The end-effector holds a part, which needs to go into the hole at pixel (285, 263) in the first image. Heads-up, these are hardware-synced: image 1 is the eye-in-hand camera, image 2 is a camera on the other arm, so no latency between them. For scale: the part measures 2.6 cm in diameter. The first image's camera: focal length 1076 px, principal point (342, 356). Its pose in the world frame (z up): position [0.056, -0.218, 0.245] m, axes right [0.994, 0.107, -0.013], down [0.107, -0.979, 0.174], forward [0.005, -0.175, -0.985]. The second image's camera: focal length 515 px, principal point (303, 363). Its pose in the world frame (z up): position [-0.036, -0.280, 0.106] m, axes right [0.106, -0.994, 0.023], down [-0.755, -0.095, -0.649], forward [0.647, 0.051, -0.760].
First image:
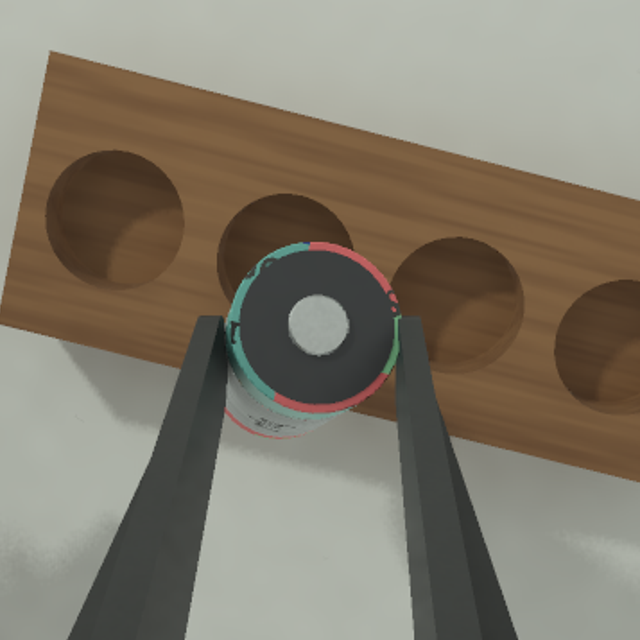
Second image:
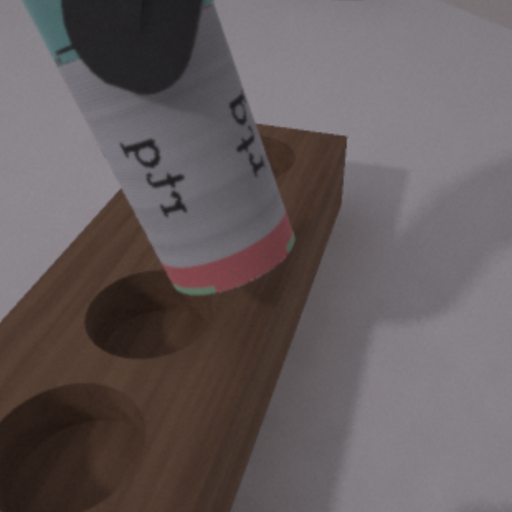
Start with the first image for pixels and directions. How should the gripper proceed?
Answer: Swing the part's back end 11° left and 19° down in the image, pivoting on its tip. Shift the part 19.7 mm up in the image. Then push it straight in.
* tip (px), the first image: (278, 372)
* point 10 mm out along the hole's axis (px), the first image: (282, 268)
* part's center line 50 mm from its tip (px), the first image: (317, 326)
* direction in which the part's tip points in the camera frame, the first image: [-0.17, 0.15, 0.97]
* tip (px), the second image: (233, 259)
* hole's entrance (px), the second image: (150, 311)
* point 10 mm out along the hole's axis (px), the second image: (141, 276)
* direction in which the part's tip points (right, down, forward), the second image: [0.30, 0.75, 0.59]
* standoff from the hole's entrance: 15.3 mm
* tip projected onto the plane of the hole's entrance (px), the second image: (239, 314)
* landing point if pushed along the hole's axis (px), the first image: (284, 358)
